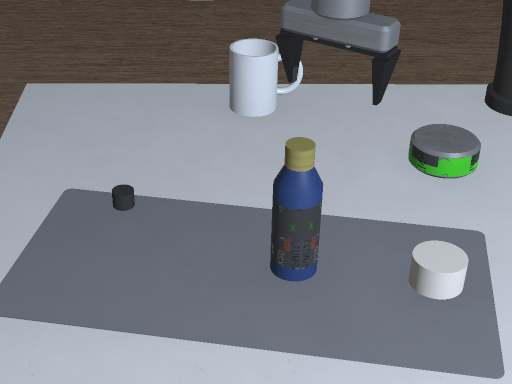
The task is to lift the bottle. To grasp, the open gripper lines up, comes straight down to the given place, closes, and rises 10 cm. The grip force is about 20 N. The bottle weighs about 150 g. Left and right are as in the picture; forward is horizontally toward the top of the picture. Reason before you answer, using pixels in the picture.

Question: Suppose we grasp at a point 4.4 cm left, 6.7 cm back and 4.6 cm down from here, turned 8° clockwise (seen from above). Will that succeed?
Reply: Open fingertips: [253, 151] and [326, 183]
Their height above the table: 11.8 cm
Way in: clear.
The fingers overlap it by 2.3 cm from their tips.
Width at the pads: 2.7 cm
Once gripped, the pads press on it head-on.
Weight: about 150 g
Center of mass: [296, 216], 0.8 cm horizontally from the middle of where it's gripped
The pads can hold that.
Answer: Yes.
